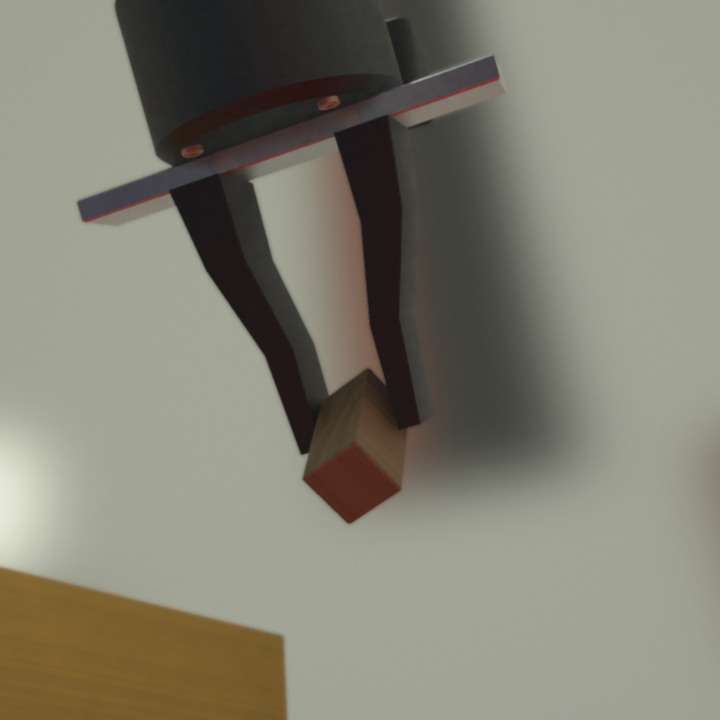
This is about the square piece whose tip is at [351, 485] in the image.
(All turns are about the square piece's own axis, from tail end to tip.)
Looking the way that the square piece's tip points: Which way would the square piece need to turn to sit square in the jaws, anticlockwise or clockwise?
anticlockwise
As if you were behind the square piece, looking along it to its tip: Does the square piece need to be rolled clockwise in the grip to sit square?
no
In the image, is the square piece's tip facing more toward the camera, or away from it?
toward
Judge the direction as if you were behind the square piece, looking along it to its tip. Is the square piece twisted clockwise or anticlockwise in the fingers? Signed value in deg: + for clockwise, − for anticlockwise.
+21
